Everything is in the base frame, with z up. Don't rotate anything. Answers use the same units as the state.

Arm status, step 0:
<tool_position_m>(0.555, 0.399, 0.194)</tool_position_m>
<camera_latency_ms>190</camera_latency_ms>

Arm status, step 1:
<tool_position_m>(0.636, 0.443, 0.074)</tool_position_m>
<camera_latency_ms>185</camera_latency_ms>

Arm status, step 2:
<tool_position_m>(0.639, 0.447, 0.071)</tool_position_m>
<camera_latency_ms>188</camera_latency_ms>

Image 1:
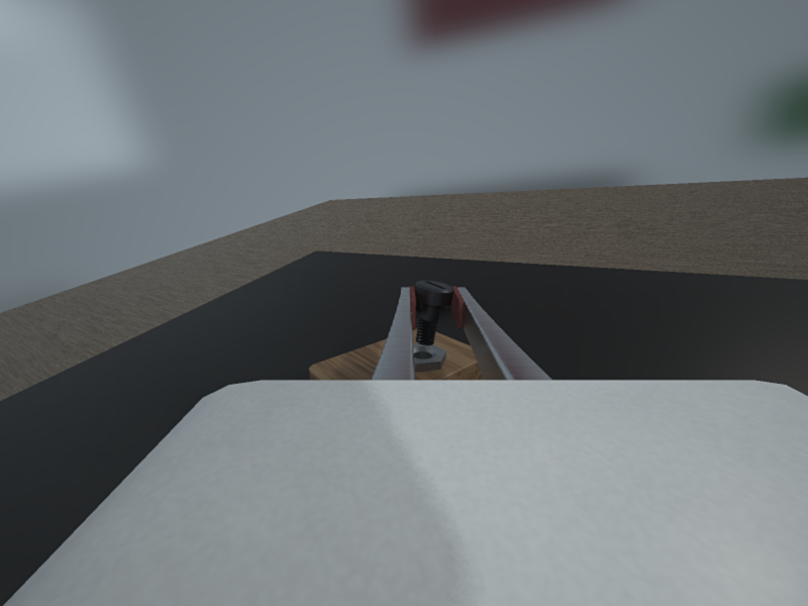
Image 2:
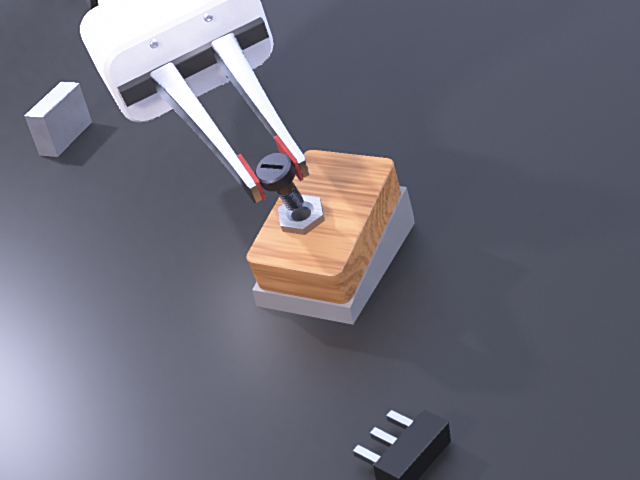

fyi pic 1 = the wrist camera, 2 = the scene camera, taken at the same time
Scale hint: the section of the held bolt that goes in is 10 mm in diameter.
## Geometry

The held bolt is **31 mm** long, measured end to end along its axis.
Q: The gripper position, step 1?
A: (0.636, 0.443, 0.074)
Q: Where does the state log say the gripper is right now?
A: (0.639, 0.447, 0.071)
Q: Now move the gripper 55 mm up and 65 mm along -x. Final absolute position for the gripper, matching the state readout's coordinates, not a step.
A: (0.574, 0.447, 0.126)
